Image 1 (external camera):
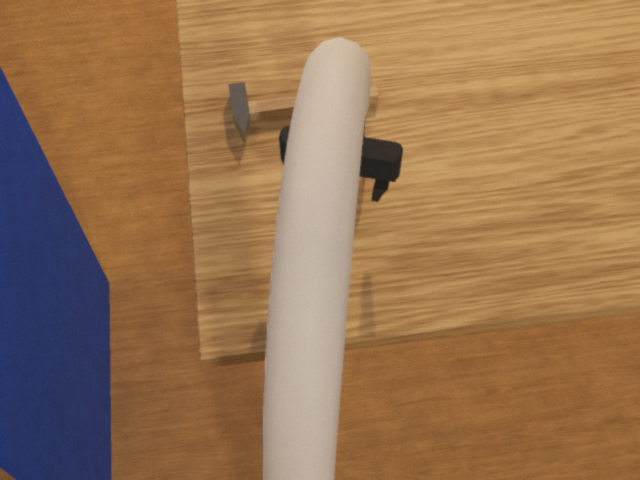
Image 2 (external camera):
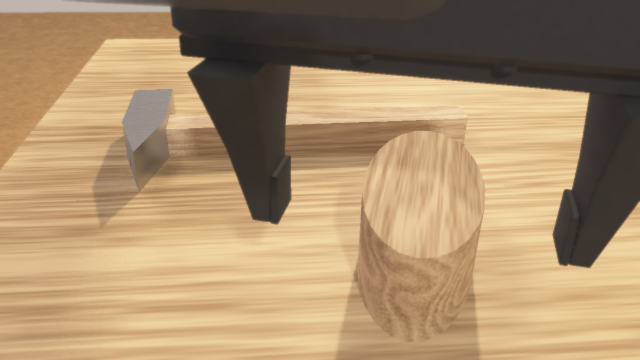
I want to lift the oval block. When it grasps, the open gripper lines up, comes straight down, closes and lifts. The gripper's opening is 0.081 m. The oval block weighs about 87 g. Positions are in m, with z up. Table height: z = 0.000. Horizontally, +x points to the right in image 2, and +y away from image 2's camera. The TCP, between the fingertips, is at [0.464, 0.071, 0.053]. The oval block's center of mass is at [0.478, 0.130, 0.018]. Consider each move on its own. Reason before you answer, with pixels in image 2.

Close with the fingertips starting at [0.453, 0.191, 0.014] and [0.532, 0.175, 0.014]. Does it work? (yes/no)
Open fingertips: [352, 161] and [514, 179]
Their height above the table: 0.014 m
Way in: clear.
The fingers overlap it by 0.023 m from their tips.
They meet a corner or a slope.
That's too steep for friction to hold.
Answer: no

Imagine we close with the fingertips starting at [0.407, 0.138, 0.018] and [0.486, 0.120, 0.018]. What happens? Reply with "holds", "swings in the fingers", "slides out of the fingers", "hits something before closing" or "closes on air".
Open fingertips: [251, 208] and [442, 235]
Their height above the table: 0.018 m
Way in: a finger hits the oval block at [448, 205].
Answer: hits something before closing

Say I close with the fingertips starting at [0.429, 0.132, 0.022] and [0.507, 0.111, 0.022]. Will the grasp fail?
Open fingertips: [301, 210] and [501, 241]
Their height above the table: 0.022 m
Way in: clear.
The fingers overlap it by 0.015 m from their tips.
Width at the pads: 0.047 m
Once gripped, the pads press on it head-on.
Weight: about 87 g
Center of mass: [419, 220], 0.011 m horizontally from the middle of where it's gripped
The pads can hold that.
Answer: No.

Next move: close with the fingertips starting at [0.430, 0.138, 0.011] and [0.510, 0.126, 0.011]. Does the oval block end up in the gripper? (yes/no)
Open fingertips: [304, 223] and [494, 242]
Their height above the table: 0.011 m
Way in: clear.
The fingers overlap it by 0.026 m from their tips.
Width at the pads: 0.047 m
Once gripped, the pads press on it head-on.
Weight: about 87 g
Center of mass: [419, 220], 0.001 m horizontally from the middle of where it's gripped
The pads can hold that.
Answer: yes

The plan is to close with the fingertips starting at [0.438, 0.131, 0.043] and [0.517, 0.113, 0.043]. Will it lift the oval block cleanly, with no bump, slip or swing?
Open fingertips: [325, 167] and [537, 193]
Their height above the table: 0.043 m
Way in: clear.
Between the pads: nothing. They close 0.006 m short of it.
Answer: No.

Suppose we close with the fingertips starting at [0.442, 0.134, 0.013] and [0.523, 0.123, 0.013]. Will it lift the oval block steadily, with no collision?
Open fingertips: [333, 224] and [527, 243]
Their height above the table: 0.013 m
Way in: clear.
The fingers overlap it by 0.024 m from their tips.
Width at the pads: 0.047 m
Once gripped, the pads press on it head-on.
Weight: about 87 g
Center of mass: [419, 220], 0.001 m horizontally from the middle of where it's gripped
The pads can hold that.
Answer: Yes

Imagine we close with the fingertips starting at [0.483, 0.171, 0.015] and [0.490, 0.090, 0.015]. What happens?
Open fingertips: [415, 182] and [467, 290]
Their height above the table: 0.015 m
Way in: a finger hits the oval block at [434, 140].
Answer: A finger hits the oval block on the way in.

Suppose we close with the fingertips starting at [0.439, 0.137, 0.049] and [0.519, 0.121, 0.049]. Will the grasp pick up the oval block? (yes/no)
Open fingertips: [328, 147] and [537, 168]
Their height above the table: 0.049 m
Way in: clear.
Between the pads: nothing. They close 0.012 m short of it.
Answer: no
